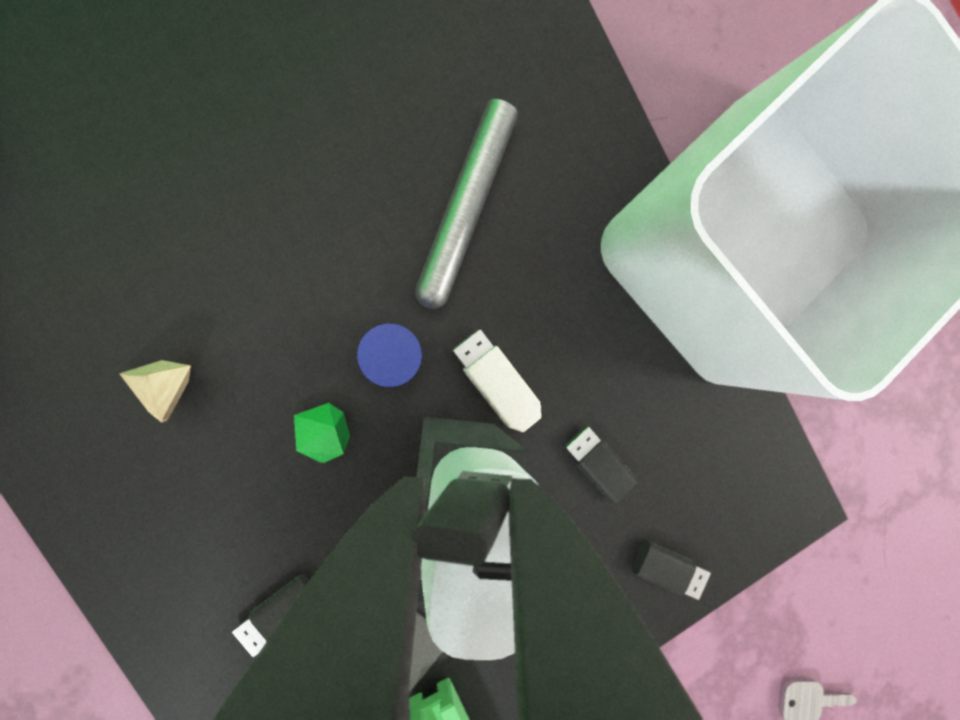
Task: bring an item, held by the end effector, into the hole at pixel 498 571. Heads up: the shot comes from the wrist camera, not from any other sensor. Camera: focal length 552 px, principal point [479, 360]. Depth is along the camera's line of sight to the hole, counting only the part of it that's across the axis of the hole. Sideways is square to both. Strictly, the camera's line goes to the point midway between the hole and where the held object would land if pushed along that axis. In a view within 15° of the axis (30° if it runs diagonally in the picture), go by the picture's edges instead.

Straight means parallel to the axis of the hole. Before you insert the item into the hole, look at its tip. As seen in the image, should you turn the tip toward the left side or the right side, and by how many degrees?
The left side, 25 degrees

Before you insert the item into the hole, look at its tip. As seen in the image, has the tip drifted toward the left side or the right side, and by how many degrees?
The right side, 25 degrees

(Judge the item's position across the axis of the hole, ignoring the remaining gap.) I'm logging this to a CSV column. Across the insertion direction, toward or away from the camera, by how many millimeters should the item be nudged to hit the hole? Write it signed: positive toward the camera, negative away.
-24.9

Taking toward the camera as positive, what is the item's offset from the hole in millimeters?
24.9 mm

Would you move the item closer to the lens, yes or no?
No

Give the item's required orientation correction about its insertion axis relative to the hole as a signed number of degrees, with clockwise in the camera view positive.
7°

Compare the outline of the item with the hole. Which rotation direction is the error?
Counterclockwise
